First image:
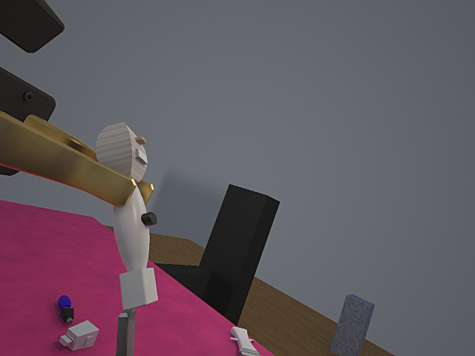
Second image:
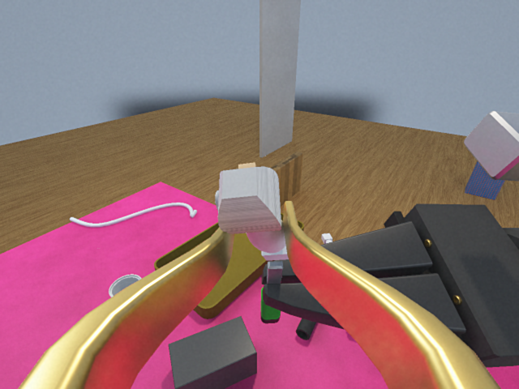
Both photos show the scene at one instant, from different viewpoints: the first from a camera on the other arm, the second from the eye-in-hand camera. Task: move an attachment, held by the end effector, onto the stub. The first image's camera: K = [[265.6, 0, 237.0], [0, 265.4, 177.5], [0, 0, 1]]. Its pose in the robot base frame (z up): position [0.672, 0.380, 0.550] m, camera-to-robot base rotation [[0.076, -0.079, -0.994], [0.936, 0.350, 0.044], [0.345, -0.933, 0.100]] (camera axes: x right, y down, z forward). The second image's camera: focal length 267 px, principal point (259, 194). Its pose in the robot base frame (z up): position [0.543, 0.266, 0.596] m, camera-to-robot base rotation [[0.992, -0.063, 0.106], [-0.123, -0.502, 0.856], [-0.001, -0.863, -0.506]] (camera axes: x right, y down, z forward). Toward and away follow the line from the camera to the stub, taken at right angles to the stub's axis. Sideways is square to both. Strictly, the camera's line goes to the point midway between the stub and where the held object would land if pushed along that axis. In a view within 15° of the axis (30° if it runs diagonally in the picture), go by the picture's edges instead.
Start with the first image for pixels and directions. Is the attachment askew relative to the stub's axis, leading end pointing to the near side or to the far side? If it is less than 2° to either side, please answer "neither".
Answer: near side

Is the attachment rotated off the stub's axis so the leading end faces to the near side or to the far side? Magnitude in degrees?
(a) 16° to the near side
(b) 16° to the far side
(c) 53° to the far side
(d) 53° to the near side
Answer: a

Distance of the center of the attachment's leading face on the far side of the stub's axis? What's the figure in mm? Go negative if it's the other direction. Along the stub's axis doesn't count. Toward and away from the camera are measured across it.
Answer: -3.4

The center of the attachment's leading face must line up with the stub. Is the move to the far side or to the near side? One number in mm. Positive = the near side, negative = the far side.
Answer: -3.4

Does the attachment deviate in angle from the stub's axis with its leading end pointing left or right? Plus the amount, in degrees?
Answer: right, 9°

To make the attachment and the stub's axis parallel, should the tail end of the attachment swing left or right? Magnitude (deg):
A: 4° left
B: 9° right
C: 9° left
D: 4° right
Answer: B

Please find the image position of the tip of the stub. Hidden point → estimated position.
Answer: (127, 310)

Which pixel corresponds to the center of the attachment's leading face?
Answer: (141, 305)

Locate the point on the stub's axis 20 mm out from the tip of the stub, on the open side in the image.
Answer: (129, 257)

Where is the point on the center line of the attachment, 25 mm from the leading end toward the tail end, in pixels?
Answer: (133, 240)

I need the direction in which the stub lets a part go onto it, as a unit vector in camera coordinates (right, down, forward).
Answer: [0.00, 0.99, -0.12]

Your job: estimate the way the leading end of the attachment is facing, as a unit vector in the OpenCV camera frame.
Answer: [0.24, 0.92, -0.31]

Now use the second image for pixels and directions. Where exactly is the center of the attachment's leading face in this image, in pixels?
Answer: (277, 251)

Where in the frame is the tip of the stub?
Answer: (275, 264)

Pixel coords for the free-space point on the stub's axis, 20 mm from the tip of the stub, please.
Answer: (277, 244)

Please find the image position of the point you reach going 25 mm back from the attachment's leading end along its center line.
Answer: (270, 238)

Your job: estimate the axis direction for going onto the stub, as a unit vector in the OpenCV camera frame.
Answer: [0.00, 0.64, 0.77]

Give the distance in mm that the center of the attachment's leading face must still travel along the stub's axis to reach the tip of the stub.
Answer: 2.3 mm

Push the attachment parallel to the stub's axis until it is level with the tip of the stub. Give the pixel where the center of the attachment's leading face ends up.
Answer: (277, 253)

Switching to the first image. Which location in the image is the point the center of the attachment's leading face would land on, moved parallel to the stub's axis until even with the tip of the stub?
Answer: (141, 311)

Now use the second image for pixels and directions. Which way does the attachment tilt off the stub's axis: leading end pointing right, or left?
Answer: right
